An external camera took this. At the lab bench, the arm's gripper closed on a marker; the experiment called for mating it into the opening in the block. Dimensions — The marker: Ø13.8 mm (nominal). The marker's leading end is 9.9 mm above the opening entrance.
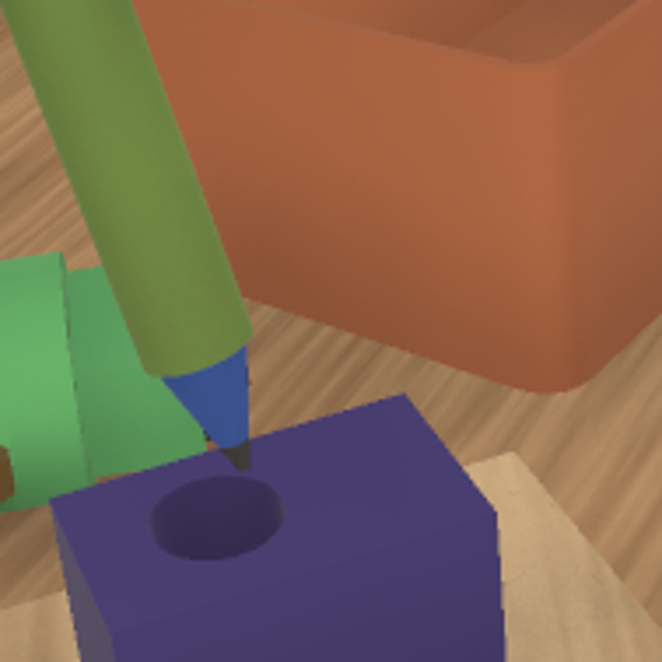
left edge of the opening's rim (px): (148, 527)
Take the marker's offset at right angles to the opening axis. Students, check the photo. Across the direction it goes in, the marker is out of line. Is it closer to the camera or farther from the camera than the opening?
Closer
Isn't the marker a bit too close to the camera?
Yes
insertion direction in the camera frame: [0.10, 0.87, 0.49]
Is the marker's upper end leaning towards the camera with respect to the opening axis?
no
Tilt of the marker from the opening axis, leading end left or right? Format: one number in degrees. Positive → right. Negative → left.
12
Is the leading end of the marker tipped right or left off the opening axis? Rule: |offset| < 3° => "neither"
right
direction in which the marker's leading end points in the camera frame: [0.32, 0.89, 0.32]
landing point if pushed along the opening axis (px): (253, 534)
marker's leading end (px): (244, 469)
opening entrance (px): (216, 517)
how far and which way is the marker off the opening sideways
4.2 mm right
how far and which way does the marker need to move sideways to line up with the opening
4.2 mm left
